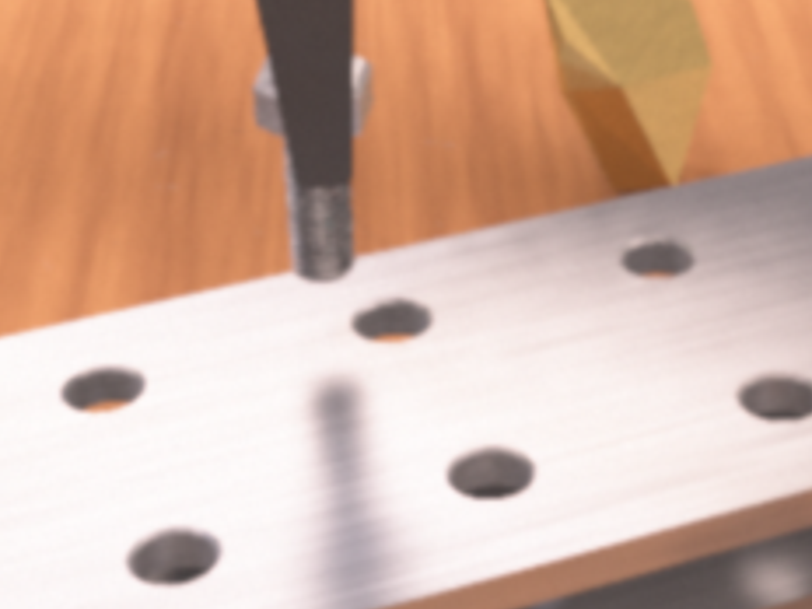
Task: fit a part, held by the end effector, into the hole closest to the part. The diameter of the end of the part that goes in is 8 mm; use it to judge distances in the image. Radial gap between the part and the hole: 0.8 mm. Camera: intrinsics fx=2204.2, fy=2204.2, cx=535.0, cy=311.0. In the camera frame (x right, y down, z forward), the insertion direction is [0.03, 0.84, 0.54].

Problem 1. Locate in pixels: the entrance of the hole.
(391, 320)
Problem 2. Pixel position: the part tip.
(323, 266)
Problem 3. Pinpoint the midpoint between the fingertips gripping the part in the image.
(318, 150)
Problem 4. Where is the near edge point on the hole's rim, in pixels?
(393, 341)
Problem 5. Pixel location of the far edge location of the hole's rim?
(389, 300)
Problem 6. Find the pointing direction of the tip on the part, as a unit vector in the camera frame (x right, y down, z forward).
[-0.01, 0.79, 0.61]
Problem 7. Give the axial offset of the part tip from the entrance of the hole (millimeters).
9.1
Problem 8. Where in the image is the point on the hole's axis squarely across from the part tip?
(387, 258)
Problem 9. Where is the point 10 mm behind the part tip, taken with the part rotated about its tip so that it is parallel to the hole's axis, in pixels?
(316, 195)
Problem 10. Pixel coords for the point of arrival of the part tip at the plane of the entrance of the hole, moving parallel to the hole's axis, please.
(329, 328)
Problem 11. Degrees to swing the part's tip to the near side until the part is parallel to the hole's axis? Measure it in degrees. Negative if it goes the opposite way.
5
